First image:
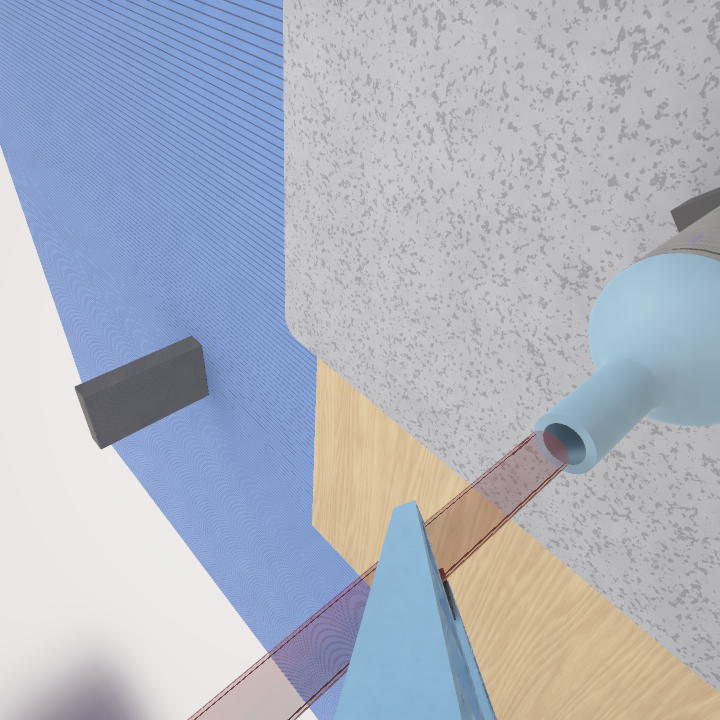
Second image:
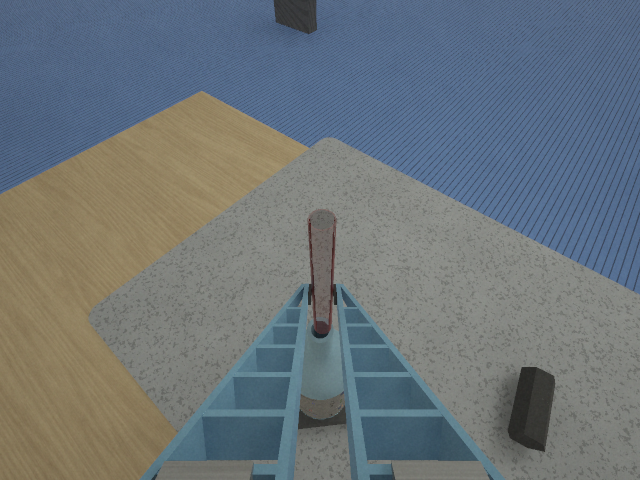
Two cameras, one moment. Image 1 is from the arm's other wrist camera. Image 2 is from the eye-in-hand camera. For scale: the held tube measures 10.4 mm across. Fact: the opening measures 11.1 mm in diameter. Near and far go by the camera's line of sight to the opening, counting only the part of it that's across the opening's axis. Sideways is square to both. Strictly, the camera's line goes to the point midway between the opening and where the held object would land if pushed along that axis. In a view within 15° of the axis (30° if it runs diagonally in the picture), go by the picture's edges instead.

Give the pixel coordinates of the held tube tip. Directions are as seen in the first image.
[548, 450]
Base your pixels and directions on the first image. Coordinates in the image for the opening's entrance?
[564, 444]
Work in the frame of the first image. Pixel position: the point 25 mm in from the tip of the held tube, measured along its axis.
[479, 511]
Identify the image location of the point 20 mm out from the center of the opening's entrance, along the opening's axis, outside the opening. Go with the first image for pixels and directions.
[513, 489]
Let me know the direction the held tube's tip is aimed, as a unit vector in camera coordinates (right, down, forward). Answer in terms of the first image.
[0.74, -0.41, 0.53]
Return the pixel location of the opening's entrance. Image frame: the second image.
[320, 329]
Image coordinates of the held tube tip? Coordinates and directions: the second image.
[322, 325]
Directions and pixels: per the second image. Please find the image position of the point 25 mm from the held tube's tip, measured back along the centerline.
[322, 306]
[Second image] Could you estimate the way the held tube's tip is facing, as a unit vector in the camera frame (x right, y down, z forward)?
[0.00, 0.61, 0.79]
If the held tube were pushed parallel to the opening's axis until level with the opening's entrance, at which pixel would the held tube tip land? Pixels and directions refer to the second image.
[322, 329]
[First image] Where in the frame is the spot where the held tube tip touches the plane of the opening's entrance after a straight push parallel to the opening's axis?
[561, 438]
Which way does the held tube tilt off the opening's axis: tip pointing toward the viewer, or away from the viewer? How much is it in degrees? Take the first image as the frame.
0 degrees
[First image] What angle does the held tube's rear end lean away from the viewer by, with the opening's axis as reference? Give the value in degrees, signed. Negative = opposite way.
0
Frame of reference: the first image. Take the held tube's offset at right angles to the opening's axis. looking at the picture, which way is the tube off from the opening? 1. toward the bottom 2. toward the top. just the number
2
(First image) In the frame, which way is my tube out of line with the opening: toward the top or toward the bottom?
top
